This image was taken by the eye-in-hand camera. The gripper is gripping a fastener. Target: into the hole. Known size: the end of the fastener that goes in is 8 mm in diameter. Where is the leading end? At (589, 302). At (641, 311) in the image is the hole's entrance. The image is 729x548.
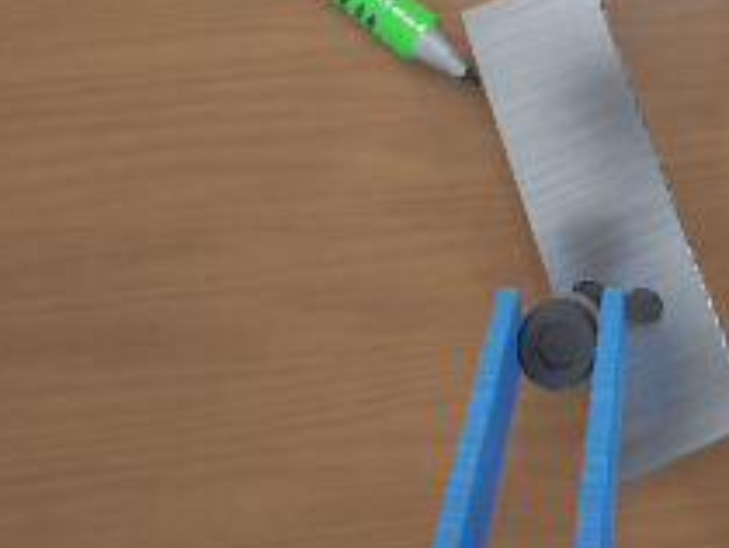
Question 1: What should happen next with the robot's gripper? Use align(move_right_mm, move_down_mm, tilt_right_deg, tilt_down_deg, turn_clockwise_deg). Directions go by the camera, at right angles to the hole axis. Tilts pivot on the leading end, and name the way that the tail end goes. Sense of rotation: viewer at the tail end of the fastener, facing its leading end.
align(9.5, 4.5, 4, 3, 0)

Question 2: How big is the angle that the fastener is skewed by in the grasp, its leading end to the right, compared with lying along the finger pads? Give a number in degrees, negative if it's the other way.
+1.4
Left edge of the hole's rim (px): (619, 311)
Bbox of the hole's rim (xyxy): [619, 287, 664, 335]
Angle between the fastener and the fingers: 37.5°
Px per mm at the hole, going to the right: 5.1
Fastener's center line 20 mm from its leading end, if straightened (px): (580, 333)
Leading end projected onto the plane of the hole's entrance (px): (593, 287)
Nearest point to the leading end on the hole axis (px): (641, 328)
